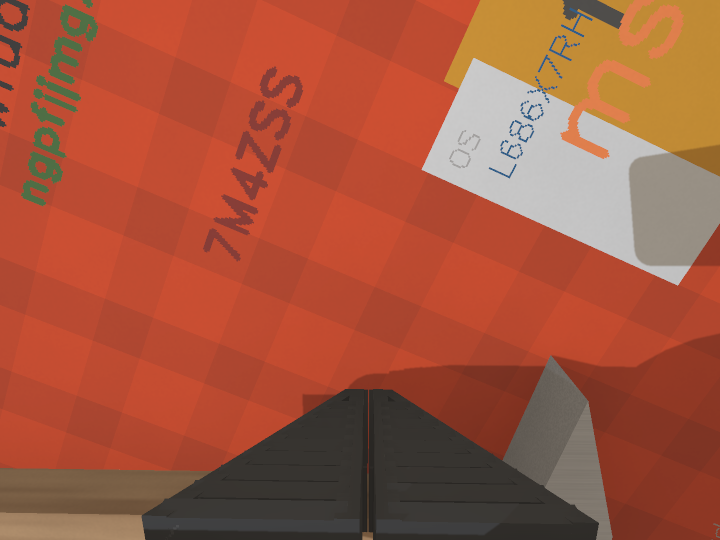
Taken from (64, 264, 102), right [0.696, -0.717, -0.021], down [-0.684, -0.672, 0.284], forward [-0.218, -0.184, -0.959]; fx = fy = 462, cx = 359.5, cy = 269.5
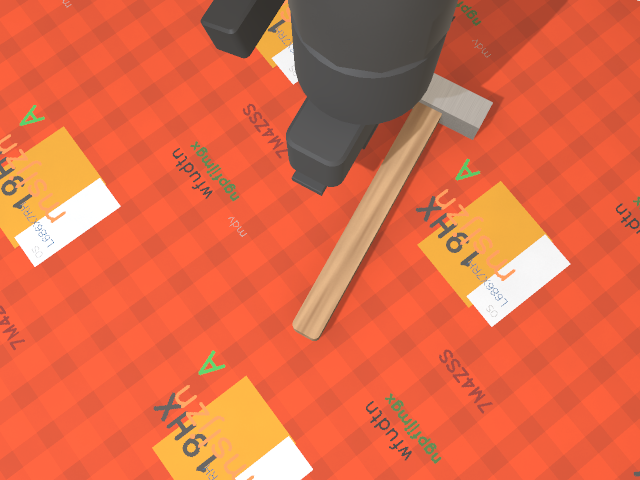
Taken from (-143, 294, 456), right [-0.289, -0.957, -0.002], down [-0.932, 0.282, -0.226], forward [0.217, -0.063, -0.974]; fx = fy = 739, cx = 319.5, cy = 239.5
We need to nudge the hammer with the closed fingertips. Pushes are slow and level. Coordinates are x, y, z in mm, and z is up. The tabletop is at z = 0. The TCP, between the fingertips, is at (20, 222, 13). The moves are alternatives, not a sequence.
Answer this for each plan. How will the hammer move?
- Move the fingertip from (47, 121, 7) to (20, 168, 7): It slides along with almost no turn.
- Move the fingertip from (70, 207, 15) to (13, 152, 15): It slides, and turns clockwise by about 30° (seen from above).
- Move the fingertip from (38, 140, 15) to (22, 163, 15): It slides along with almost no turn.
